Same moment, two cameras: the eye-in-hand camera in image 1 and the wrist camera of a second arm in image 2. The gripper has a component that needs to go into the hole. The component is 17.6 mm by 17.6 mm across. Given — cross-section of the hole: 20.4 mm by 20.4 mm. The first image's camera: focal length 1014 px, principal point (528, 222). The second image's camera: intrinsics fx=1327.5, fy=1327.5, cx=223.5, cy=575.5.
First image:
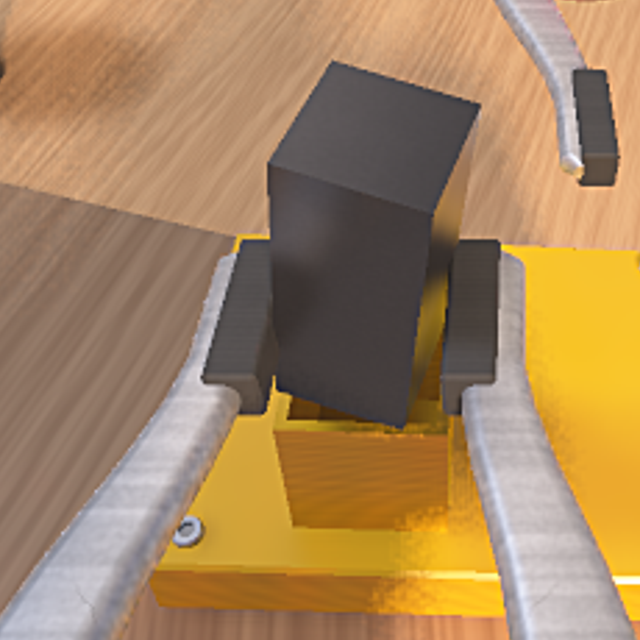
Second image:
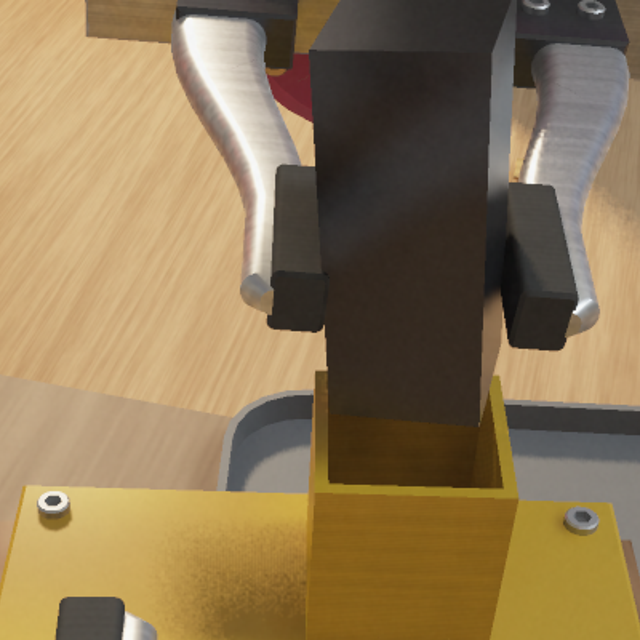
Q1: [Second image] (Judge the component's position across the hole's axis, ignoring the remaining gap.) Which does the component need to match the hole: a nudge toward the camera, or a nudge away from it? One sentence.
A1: It needs a nudge toward the camera.
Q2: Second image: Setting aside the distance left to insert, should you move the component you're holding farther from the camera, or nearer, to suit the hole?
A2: Nearer
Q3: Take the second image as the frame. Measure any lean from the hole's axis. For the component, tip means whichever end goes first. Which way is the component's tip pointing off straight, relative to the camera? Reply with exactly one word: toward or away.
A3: toward
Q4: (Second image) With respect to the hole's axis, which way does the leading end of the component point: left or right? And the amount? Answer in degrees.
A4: Right, 6.0°
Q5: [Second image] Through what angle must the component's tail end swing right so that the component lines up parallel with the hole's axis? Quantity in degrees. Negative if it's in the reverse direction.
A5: 6.0
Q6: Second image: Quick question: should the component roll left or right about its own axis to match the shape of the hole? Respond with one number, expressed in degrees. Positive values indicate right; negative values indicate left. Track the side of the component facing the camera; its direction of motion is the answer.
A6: 13.7
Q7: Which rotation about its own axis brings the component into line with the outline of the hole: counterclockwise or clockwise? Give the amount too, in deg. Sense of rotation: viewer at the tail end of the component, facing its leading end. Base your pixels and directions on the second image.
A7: Counterclockwise, 13.7°
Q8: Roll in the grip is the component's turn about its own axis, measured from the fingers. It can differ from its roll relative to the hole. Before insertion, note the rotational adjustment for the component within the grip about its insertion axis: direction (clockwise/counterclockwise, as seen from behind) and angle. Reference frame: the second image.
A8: Counterclockwise, 14.2°
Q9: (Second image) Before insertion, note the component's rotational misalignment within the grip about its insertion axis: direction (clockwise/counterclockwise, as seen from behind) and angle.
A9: Clockwise, 14.2°
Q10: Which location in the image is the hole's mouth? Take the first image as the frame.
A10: (370, 361)
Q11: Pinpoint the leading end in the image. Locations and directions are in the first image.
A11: (363, 357)
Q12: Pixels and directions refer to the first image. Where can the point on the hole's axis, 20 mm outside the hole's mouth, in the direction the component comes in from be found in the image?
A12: (363, 268)
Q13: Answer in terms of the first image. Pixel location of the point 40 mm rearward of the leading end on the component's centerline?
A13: (378, 152)
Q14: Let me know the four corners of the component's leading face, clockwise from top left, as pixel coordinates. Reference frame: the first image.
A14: (326, 291), (443, 327), (403, 430), (276, 391)
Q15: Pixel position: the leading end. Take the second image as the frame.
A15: (417, 378)
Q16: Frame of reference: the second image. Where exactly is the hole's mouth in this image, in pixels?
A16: (411, 431)
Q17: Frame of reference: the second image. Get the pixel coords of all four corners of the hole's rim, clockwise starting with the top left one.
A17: (327, 378), (488, 382), (503, 489), (328, 483)
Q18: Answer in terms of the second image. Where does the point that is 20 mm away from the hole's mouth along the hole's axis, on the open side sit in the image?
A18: (428, 291)
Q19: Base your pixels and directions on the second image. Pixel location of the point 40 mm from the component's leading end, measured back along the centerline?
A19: (416, 46)
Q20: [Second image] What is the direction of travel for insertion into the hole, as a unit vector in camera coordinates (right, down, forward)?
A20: [0.00, 0.70, 0.71]
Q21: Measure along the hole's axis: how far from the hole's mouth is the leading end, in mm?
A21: 5 mm
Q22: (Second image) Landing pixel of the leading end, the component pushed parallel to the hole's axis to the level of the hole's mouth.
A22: (413, 413)
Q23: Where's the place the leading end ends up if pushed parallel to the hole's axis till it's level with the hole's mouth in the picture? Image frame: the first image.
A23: (365, 381)
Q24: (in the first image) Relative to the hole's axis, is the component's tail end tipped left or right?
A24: Right
